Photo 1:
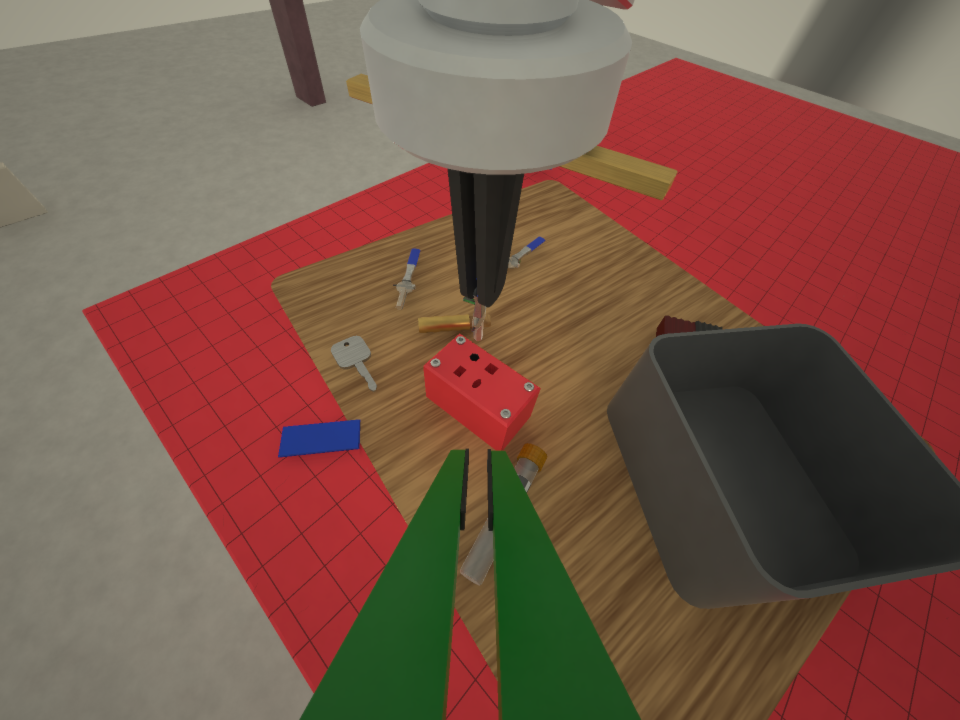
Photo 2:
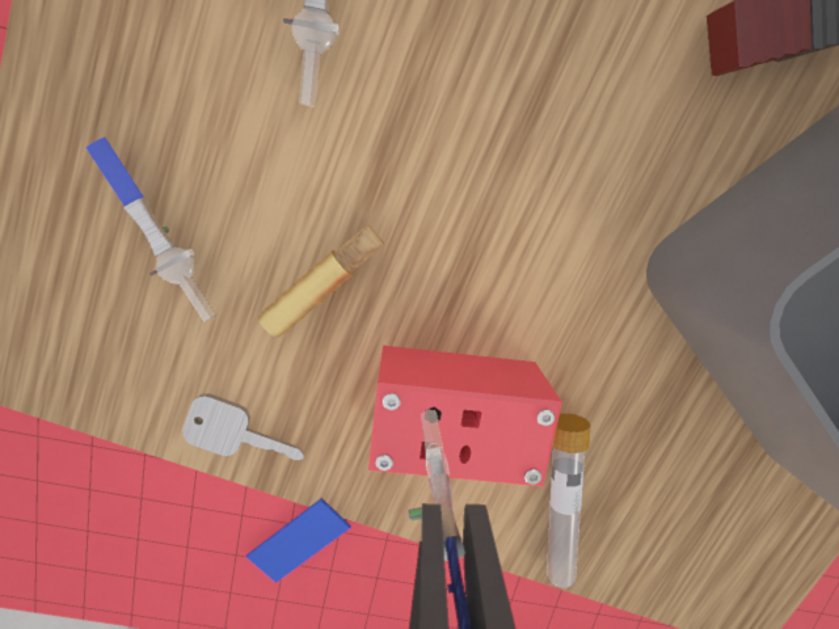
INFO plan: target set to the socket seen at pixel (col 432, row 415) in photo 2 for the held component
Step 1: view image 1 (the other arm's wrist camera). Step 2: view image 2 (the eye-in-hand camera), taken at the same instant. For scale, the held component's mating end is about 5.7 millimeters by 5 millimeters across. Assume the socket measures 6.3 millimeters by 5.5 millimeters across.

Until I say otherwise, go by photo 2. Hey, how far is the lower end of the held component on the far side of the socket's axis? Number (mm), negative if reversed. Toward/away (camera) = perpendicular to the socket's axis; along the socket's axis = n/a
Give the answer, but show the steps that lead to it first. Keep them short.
Photo 2: tip at x=428, y=416, socket at x=432, y=415
Photo 1: tip at x=478, y=337, socket at x=474, y=357
Let g be the gap along the axis, d the offset away from photo 2's camera, and s the offset to the right in photo 2
s ≈ -1.4 mm
In photo 2 it looks 0.2 mm out along the axis: 0.47 g + 0.88 d + 0.01 s = 0.2
In photo 1 it looks 12.3 mm out along the axis: 0.59 g - 0.75 d - 0.31 s = 12.3
Solving: g = 12.2 mm, d = -6.3 mm
So: -6.3

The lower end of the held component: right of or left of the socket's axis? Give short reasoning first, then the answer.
Tip at x=428, y=416, socket at x=432, y=415
Gap along the axis ≈ 12.2 mm
Pushed straight in, it lands at x=427, y=399
Its miss has a component of 4.0 px left
Scale that way ≈ 2.89 px/mm
Offset = 4.0 / 2.89 = 1.4 mm
So: left

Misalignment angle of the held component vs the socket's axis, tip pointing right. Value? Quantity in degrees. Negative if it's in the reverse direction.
-3

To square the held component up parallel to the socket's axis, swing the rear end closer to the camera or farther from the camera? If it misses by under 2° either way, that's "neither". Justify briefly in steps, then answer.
If it were straight, the held component would be seen about 28° from end-on
It's seen about 38° from end-on
Its rear end leans 38 - 28 = 10° farther from the camera, so its tip points closer to the camera
So: closer

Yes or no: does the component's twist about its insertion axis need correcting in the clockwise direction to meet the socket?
Yes

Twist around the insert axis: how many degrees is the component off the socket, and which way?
18°, counterclockwise
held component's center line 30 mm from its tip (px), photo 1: x=479, y=311
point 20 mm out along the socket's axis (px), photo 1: x=476, y=337
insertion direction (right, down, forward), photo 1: [-0.06, 0.58, 0.81]
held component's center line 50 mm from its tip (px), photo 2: x=452, y=552
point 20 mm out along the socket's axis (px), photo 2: x=436, y=445
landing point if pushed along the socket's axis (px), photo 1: x=476, y=349

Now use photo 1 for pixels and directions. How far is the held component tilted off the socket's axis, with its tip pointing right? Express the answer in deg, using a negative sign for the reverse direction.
1
